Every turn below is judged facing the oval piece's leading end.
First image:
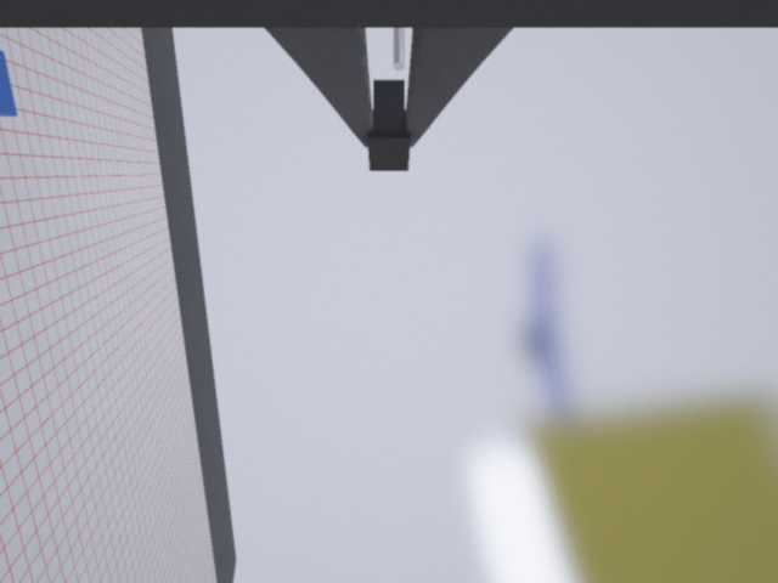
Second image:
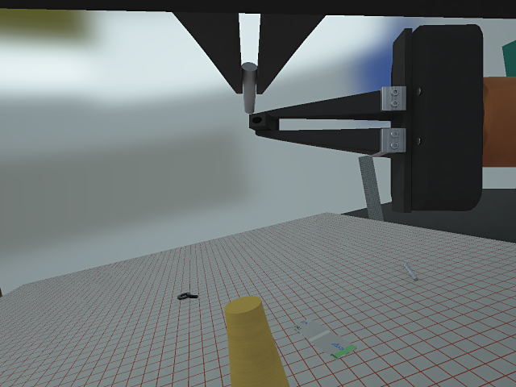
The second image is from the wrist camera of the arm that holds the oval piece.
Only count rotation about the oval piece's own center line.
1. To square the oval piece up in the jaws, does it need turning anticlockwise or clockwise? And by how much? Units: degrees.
Clockwise, 6 degrees
